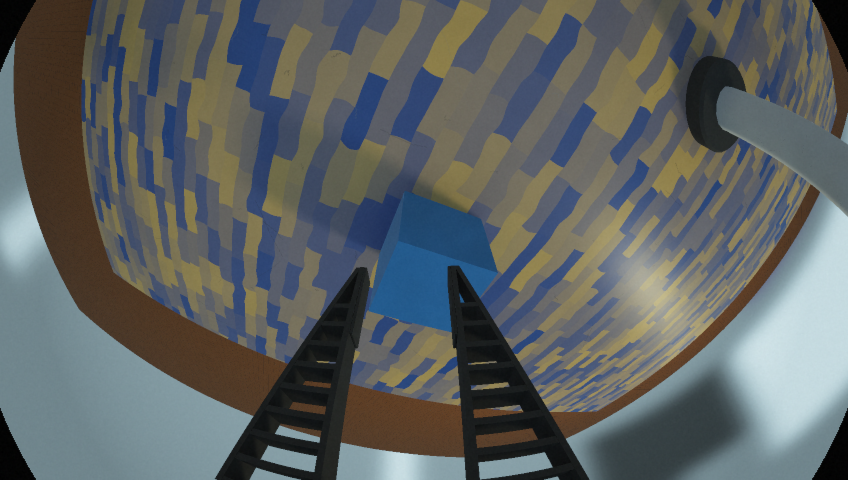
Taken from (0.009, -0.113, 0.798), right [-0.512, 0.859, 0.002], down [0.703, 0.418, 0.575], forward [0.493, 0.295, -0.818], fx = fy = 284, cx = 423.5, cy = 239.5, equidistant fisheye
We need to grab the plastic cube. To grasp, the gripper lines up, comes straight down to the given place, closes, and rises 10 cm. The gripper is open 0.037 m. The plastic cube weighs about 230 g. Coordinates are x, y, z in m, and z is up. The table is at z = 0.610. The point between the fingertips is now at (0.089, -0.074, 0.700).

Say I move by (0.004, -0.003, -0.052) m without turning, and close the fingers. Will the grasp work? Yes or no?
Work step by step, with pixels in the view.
Open fingertips: (375, 221) and (434, 220)
Their height above the table: 0.039 m
Way in: clear.
The fingers overlap it by 0.025 m from their tips.
They only catch its edge, so the first finger pushes it aside.
Answer: No

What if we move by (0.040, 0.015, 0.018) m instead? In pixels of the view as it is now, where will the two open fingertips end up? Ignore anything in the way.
(362, 354) and (431, 355)

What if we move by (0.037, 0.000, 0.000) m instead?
(343, 317) and (408, 317)

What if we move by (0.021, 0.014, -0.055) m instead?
(387, 248) and (442, 247)

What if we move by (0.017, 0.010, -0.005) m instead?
(374, 295) and (444, 294)

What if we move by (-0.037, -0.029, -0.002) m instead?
(342, 181) and (437, 177)

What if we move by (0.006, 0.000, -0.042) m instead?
(375, 234) and (437, 232)

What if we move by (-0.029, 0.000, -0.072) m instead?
(406, 169) and (464, 167)

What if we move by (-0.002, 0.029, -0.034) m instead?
(424, 252) and (486, 251)
